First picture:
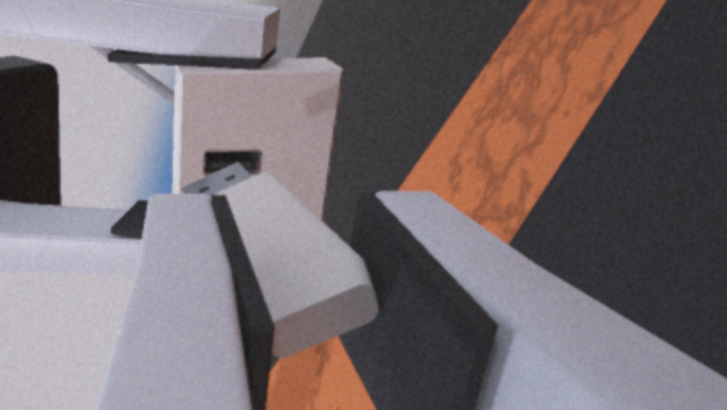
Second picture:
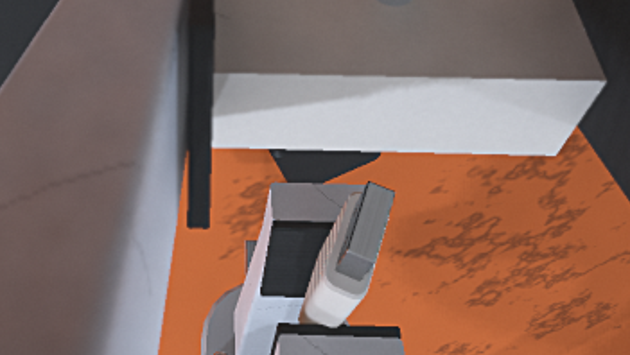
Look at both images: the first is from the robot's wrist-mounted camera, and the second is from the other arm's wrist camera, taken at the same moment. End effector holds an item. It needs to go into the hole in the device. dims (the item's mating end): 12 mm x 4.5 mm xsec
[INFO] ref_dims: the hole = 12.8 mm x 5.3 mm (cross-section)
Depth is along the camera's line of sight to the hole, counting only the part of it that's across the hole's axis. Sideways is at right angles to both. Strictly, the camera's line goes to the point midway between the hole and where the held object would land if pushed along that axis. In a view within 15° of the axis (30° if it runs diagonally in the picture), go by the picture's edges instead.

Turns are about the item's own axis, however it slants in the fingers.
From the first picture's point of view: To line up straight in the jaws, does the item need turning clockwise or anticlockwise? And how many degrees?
Clockwise, 22°
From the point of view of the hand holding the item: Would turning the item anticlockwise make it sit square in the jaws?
No
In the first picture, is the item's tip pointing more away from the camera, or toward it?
Away
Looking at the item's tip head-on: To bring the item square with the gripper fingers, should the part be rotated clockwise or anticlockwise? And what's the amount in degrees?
Anticlockwise, 22°
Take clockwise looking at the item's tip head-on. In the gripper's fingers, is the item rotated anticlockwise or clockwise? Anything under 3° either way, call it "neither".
Clockwise
